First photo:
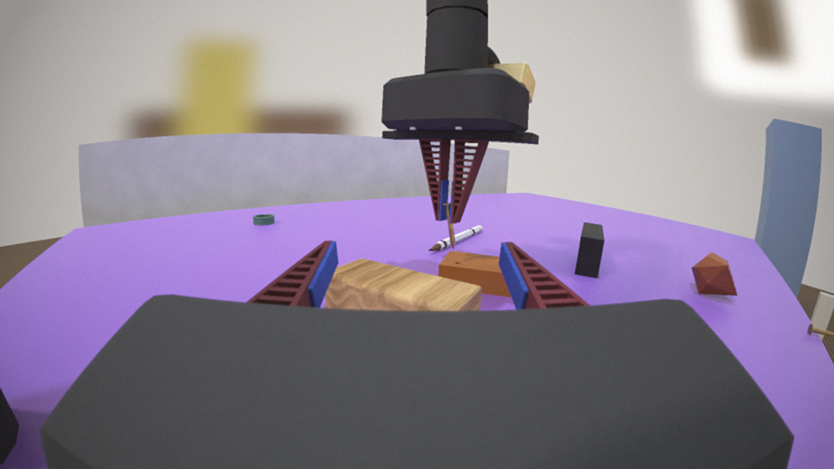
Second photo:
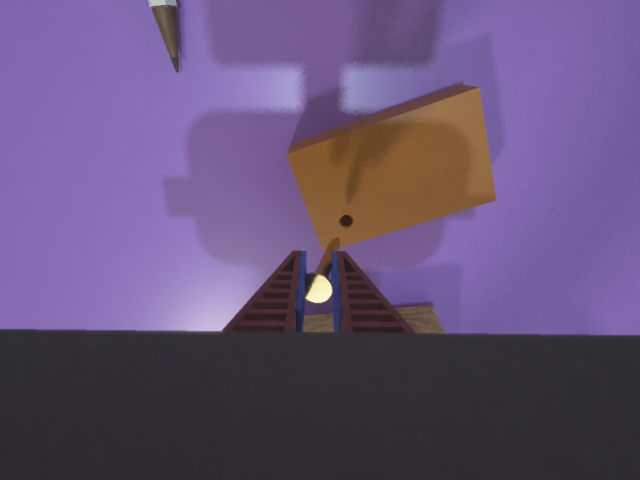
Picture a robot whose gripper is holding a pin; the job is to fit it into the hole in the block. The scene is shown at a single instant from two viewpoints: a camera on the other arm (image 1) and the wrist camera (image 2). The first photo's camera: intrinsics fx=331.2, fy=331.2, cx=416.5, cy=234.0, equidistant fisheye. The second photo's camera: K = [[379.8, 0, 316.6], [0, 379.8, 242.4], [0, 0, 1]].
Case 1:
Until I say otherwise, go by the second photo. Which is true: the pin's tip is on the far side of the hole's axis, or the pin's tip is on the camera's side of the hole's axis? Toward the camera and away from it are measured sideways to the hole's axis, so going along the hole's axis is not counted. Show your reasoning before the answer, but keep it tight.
The second photo: tip at (337, 237), hole at (346, 221)
The first photo: tip at (453, 249), hole at (458, 262)
Let g be the gap along the axis, d the offset away from the second photo's camera, and s the offset to the right in the second photo
s ≈ -3.6 mm
In the second photo it looks 4.8 mm out along the axis: 0.38 g + 0.92 d + 0.03 s = 4.8
In the first photo it looks 9.0 mm out along the axis: 0.95 g - 0.29 d - 0.1 s = 9.0
Solving: g = 9.5 mm, d = 1.4 mm
Answer: Far side
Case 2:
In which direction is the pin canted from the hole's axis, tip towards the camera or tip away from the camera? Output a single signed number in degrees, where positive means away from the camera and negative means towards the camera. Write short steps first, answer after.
Tip at (337, 237)
30 mm back along its center line: (317, 283)
If it were straight, that would be at (342, 285)
The difference has a component of 3.3 px towards the camera
At about 3.29 px/mm, that's 3.3 / 3.29 = 1.0 mm
Its rear end leans asin(1.0 / 30) = 2° that way, so its tip points away from the camera
Answer: 2
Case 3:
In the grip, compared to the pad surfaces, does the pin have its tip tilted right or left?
Right
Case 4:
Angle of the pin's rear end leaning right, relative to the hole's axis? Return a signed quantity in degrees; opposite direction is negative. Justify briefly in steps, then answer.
Tip at (337, 237)
30 mm back along its center line: (317, 283)
If it were straight, that would be at (342, 285)
The difference has a component of 24.6 px left
At about 3.82 px/mm, that's 24.6 / 3.82 = 6.4 mm
Its rear end leans asin(6.4 / 30) = 12° that way, so its tip points right
Answer: -12
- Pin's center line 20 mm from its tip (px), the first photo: (450, 221)
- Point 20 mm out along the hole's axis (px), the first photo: (460, 235)
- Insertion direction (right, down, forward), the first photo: [-0.05, 0.97, 0.23]
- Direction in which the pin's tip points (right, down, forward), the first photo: [0.13, 0.99, 0.10]
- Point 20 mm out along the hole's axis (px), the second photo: (350, 246)
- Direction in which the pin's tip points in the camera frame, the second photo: [0.23, -0.41, 0.88]
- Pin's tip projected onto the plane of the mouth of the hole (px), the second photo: (336, 226)
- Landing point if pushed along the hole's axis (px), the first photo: (452, 262)
